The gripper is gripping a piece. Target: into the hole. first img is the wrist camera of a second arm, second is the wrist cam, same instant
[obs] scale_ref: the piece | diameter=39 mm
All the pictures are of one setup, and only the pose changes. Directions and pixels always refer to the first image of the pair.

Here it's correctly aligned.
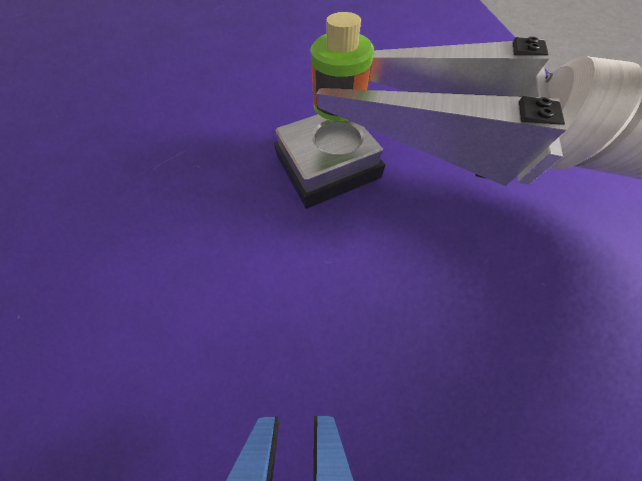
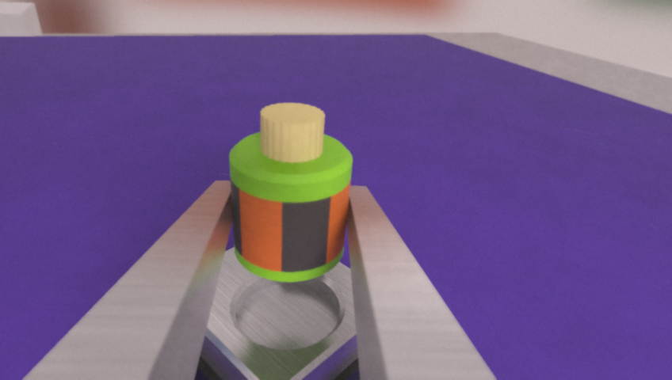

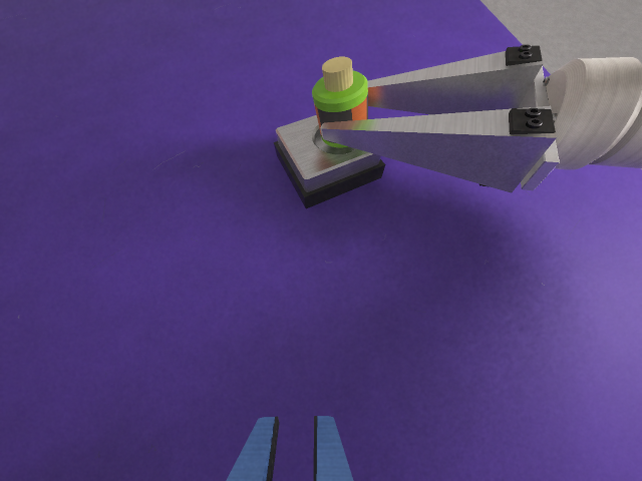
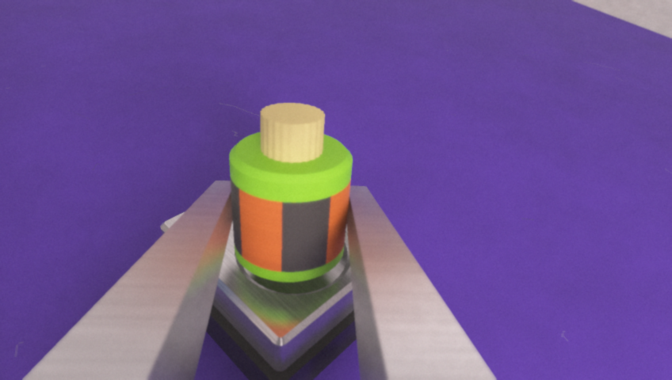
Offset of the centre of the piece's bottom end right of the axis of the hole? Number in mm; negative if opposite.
5.6
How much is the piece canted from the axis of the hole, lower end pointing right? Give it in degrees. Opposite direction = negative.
10
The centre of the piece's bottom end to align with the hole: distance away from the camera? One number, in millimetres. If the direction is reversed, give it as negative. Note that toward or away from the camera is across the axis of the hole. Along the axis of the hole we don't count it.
3.1
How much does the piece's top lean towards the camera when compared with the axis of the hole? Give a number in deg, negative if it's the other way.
-2
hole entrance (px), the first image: (337, 135)
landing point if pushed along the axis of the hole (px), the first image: (344, 138)
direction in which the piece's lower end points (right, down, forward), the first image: [0.18, 0.50, 0.85]
